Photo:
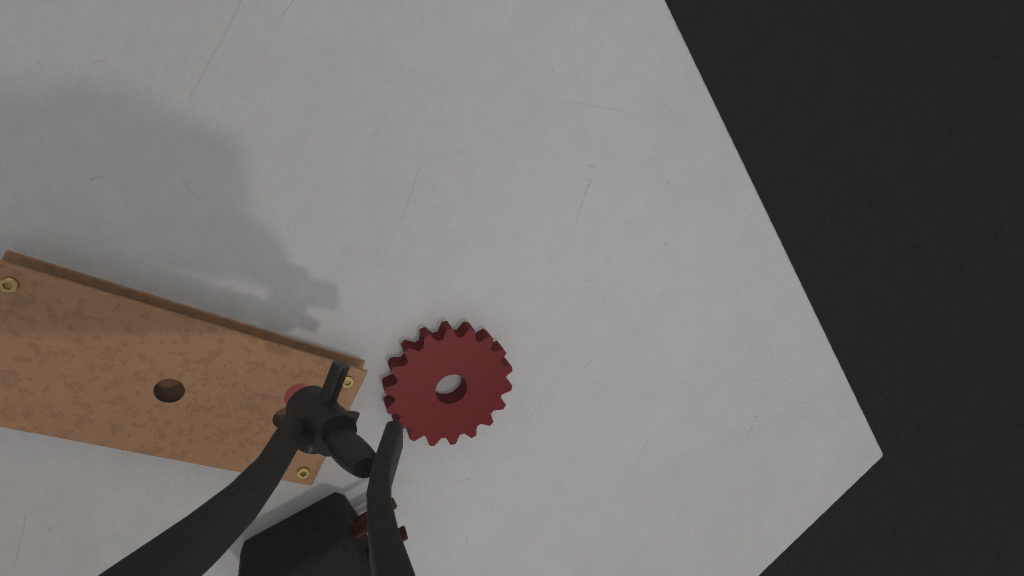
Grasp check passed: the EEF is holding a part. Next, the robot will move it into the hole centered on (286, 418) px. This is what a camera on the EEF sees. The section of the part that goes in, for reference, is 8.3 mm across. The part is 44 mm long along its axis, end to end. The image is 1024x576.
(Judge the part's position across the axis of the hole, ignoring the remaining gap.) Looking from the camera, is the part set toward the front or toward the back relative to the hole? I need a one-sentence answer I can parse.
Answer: It is set toward the front.
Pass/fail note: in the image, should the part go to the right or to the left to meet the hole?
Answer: To the left
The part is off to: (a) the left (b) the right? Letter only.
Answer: b
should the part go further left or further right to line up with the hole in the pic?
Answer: further left
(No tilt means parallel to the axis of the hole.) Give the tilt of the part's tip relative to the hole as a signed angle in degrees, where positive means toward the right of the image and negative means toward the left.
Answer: -20°
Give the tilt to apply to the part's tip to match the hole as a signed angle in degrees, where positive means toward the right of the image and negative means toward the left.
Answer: +20°
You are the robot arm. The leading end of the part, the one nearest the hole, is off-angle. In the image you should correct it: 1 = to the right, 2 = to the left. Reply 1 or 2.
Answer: 1
